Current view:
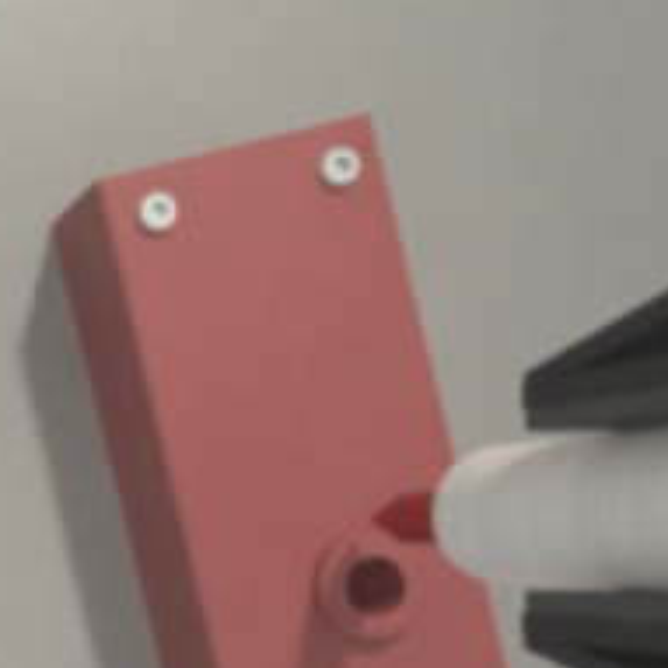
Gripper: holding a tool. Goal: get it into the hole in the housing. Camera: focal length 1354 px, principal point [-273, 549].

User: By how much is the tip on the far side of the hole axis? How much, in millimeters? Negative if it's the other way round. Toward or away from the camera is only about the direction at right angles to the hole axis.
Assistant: -2.0

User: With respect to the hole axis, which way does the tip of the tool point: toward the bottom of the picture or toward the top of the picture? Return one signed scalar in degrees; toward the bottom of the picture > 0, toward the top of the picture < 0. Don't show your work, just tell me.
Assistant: 0
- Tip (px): [372, 519]
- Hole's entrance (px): [375, 586]
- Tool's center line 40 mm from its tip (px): [610, 510]
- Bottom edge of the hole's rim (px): [375, 616]
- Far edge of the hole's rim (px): [406, 586]
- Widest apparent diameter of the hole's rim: 61 px
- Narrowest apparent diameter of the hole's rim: 60 px
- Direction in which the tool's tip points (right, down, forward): [-0.01, 0.00, 1.00]
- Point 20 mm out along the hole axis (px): [473, 592]

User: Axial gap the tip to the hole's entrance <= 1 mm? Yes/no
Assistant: No
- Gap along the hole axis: 3.2 mm
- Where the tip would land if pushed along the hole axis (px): [358, 520]
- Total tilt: 0°
